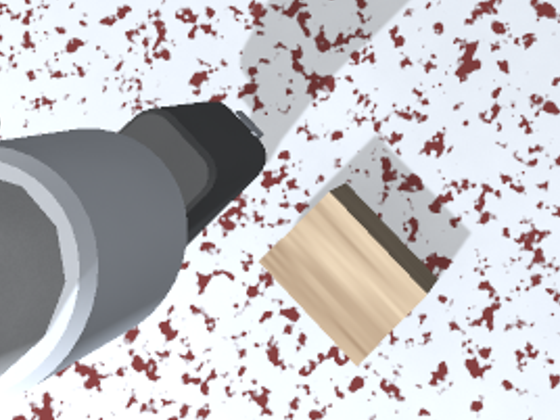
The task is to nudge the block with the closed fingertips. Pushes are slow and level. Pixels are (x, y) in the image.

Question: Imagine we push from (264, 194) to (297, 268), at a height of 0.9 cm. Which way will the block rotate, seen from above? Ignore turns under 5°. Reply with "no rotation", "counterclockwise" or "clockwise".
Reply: counterclockwise
